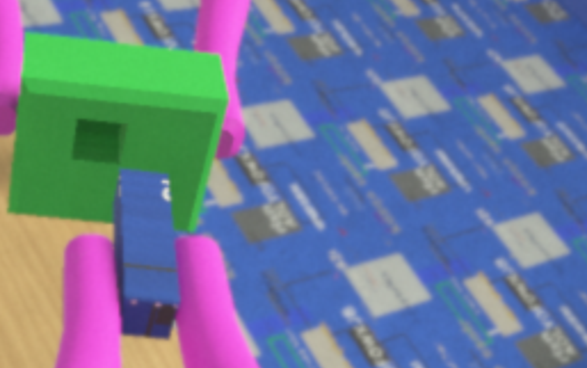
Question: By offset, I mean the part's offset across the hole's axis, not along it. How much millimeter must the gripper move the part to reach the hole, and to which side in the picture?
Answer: 6 mm to the left
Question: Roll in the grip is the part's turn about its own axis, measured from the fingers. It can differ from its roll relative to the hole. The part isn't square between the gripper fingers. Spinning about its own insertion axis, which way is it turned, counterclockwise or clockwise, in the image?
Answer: clockwise
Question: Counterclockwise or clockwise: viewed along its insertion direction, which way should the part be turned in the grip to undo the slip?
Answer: It should be turned counterclockwise in the grip.
